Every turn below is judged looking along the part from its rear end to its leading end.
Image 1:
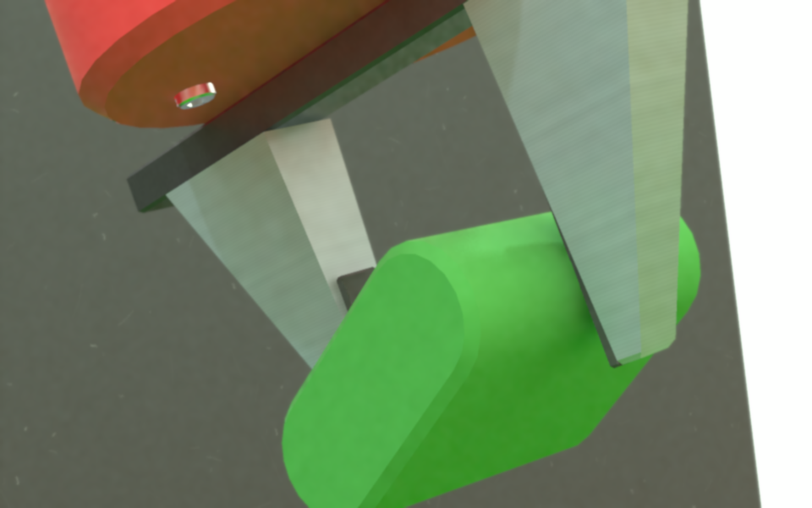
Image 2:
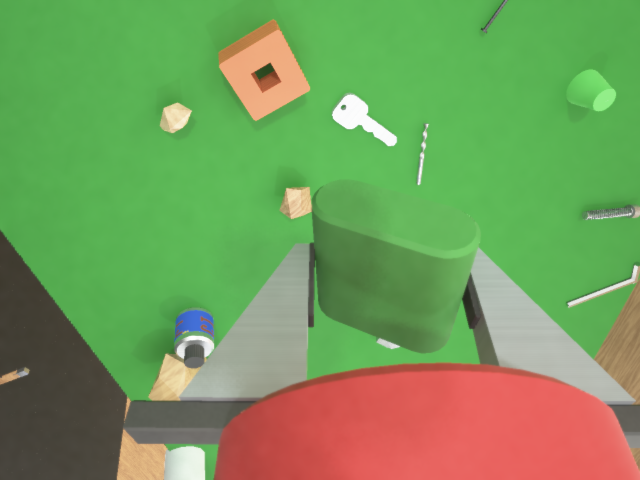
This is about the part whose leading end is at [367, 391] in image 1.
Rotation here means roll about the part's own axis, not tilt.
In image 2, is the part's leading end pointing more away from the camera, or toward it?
Away

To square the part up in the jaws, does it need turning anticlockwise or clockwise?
Anticlockwise
